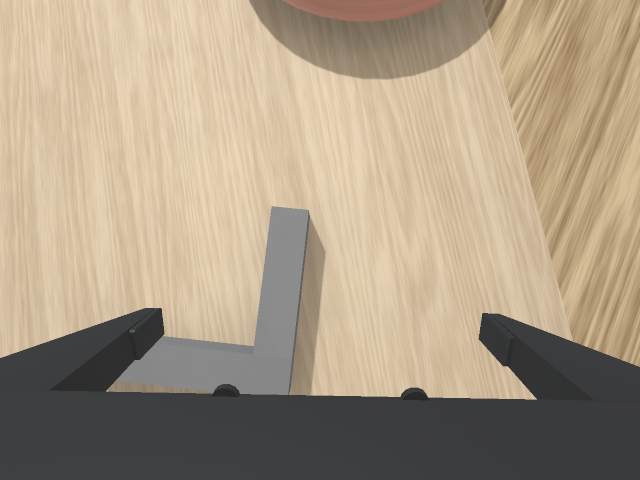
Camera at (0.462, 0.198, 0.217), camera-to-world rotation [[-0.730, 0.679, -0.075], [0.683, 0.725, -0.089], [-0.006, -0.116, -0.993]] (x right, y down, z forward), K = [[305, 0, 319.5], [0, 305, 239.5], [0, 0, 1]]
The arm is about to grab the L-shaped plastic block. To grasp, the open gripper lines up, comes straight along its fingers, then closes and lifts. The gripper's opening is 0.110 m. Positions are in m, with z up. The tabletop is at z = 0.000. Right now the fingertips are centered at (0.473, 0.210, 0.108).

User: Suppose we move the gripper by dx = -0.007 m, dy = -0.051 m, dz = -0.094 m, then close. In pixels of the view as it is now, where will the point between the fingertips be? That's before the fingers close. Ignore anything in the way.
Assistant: (276, 237)

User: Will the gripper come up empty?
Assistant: No.

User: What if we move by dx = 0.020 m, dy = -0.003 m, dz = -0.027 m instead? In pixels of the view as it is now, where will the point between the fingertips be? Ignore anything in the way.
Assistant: (282, 339)

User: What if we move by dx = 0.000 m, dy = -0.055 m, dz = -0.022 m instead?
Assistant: (235, 221)
